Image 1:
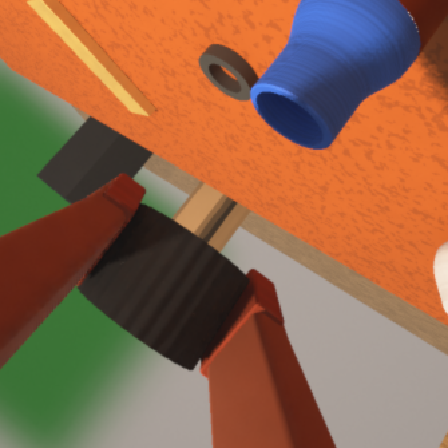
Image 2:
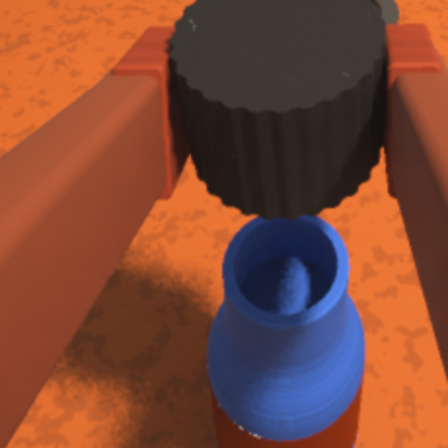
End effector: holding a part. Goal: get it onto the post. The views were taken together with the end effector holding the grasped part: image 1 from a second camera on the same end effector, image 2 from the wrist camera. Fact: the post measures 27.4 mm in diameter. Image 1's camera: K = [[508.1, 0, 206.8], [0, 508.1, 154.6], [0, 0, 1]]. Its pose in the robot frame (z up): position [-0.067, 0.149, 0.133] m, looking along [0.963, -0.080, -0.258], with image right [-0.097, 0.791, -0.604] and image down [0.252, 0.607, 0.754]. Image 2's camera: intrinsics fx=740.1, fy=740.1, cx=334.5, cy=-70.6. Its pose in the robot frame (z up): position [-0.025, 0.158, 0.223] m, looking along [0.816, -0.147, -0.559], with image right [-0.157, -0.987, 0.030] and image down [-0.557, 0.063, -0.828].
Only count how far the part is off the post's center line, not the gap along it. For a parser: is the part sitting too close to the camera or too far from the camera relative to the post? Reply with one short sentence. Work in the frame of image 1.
It is too close to the camera.
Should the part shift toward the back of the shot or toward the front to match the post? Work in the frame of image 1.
Toward the back
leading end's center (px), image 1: [193, 242]
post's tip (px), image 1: [288, 119]
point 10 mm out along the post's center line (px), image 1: [268, 145]
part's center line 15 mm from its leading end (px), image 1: [158, 292]
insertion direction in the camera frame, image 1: [0.60, -0.75, 0.26]
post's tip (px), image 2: [285, 263]
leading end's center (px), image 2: [287, 135]
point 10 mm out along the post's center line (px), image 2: [285, 235]
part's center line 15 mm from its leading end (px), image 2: [282, 75]
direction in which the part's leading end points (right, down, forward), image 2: [0.02, 0.83, 0.56]
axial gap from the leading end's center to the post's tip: 44.3 mm
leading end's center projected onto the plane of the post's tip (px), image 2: [288, 276]
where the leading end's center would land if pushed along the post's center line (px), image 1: [290, 115]
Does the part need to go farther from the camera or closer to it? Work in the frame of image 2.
Farther from the camera, by 3.0 mm.
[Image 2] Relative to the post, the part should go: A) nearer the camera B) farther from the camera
B
